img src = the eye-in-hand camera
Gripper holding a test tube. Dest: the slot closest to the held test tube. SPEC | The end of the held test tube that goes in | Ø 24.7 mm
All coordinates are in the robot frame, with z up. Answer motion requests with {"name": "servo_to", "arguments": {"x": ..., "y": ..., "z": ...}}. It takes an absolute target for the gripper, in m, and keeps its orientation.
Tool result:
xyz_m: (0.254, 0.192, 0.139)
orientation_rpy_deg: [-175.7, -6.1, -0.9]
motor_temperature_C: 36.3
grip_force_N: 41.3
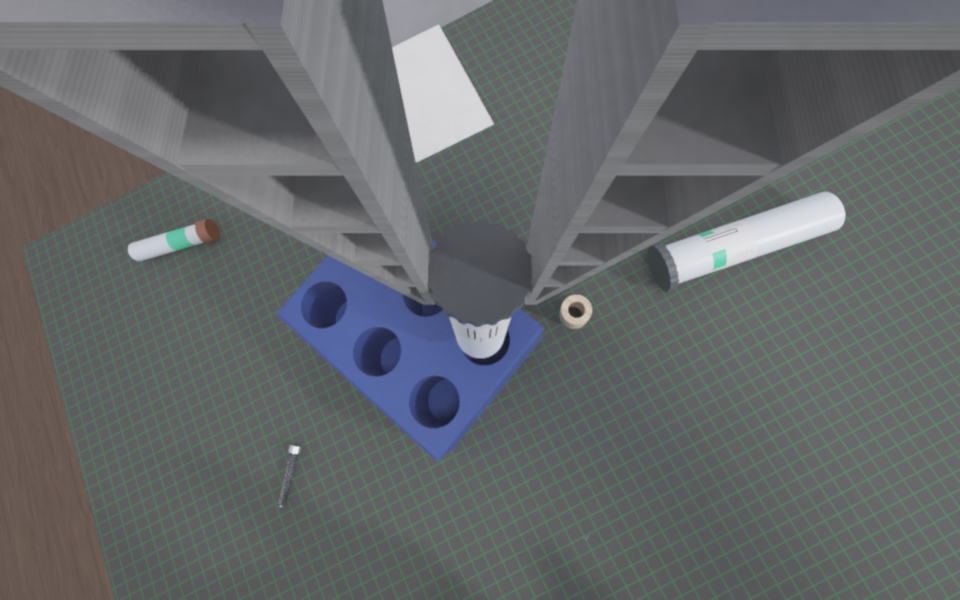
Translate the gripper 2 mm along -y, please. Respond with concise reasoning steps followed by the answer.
Now at (0.254, 0.192, 0.139)
Move by (0.000, -0.002, 0.000)
x: 0.254 + 0.000 = 0.254
y: 0.192 - 0.002 = 0.190
z: 0.139 + 0.000 = 0.139
Final answer: {"name": "servo_to", "arguments": {"x": 0.254, "y": 0.190, "z": 0.139}}
